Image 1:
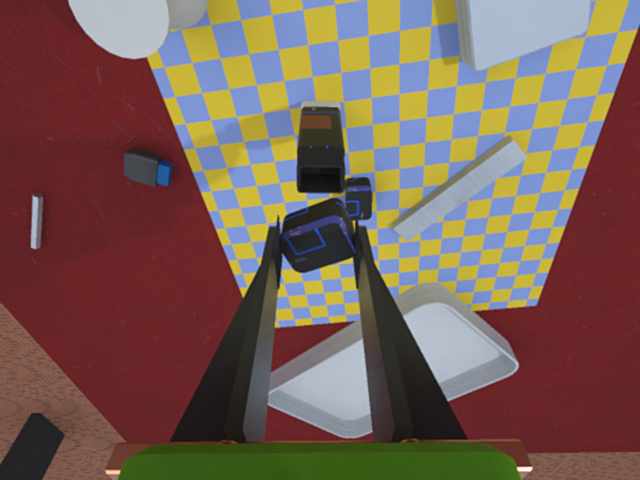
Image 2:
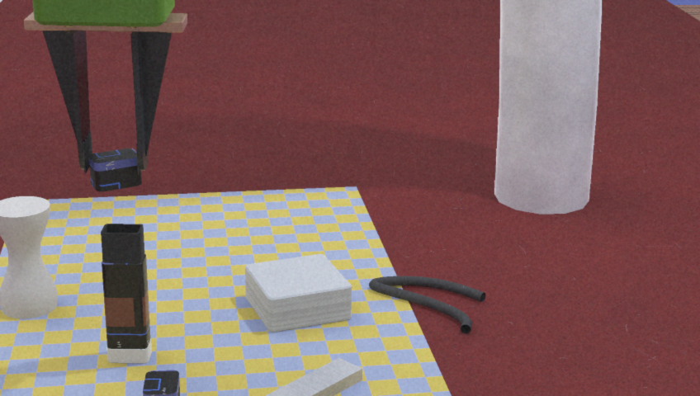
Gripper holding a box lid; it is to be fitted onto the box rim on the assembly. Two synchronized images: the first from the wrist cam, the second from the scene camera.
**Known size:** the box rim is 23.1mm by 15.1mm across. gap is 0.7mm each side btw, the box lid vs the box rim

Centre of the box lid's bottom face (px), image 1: (318, 222)
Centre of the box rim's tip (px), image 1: (320, 179)
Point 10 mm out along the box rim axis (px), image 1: (320, 191)
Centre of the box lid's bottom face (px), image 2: (116, 183)
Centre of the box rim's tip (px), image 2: (122, 228)
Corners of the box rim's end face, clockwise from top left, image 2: (105, 223), (143, 224), (139, 233), (99, 233)
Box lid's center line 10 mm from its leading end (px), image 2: (115, 167)
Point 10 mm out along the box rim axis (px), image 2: (121, 212)
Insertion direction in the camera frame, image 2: [-0.01, 0.94, 0.35]
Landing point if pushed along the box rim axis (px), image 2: (119, 231)
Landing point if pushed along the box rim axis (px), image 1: (318, 186)

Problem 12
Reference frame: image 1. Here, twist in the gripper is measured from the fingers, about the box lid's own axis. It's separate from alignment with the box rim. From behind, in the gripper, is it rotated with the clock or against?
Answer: against

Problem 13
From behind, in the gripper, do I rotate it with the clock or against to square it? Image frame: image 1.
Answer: with

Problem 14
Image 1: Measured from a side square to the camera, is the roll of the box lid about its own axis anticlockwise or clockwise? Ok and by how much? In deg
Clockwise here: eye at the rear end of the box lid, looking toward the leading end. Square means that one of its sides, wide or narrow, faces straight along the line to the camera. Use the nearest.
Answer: Anticlockwise, 27 degrees

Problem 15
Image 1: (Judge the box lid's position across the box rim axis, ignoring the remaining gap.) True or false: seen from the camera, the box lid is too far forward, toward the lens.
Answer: False

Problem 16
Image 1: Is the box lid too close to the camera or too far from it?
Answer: Too far

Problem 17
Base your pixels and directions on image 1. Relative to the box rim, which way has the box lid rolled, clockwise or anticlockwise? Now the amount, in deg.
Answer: Anticlockwise, 26 degrees

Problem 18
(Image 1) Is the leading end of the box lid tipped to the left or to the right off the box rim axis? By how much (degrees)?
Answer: Right, 2 degrees

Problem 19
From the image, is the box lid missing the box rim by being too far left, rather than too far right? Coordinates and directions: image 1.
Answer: Yes
